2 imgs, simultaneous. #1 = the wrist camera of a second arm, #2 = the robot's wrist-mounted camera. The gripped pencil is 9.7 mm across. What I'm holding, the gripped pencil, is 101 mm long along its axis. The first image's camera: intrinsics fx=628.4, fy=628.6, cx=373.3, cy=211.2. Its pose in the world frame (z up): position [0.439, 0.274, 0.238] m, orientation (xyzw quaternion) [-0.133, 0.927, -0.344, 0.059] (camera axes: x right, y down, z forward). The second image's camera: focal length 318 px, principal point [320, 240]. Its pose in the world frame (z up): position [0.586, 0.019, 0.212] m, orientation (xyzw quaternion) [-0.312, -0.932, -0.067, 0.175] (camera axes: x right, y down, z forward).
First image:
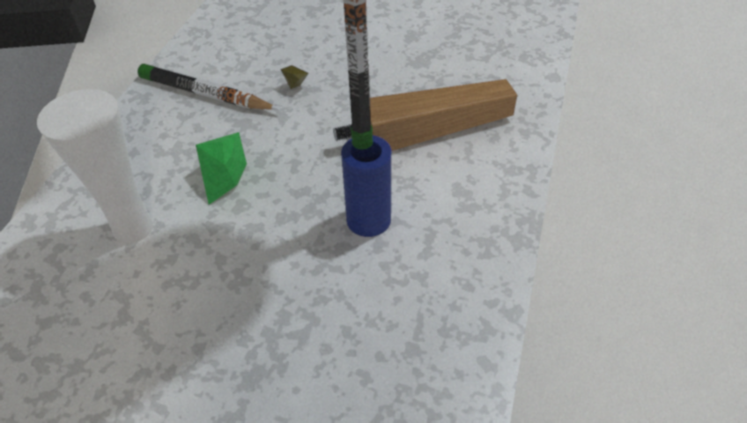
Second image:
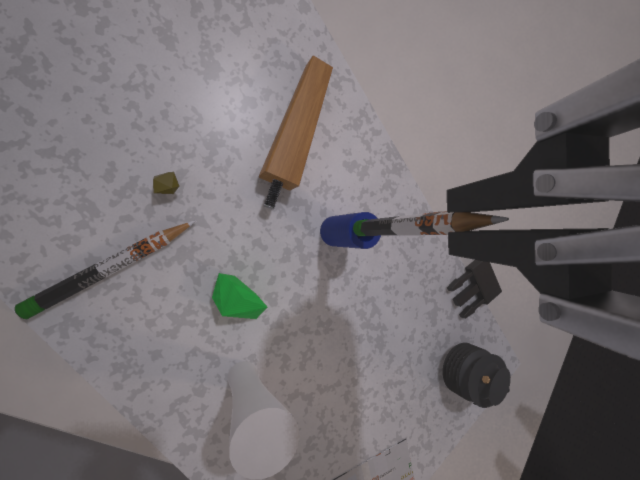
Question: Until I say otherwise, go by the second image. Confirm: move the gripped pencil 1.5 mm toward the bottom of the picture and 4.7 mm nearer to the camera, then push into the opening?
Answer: No. That move goes the wrong way. Shift the gripped pencil 1.5 mm toward the bottom of the picture and 4.7 mm further from the camera. Then slide it straight in.
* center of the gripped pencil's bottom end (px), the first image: [362, 143]
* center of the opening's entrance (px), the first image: [366, 151]
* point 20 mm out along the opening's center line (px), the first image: [364, 117]
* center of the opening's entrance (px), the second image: [366, 230]
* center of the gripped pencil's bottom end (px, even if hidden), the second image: [359, 228]
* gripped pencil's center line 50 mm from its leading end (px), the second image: [408, 225]
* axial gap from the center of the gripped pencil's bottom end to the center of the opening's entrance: 0.3 mm
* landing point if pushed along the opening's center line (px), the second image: [359, 228]
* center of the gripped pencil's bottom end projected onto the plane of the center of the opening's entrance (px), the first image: [362, 144]
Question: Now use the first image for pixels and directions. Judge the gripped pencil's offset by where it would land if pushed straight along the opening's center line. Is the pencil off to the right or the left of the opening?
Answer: It's off to the left.
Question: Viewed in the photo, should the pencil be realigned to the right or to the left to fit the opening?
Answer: Right
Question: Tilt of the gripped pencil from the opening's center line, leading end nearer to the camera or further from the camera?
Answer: nearer
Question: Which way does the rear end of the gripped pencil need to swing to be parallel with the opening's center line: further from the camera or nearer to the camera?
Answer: nearer
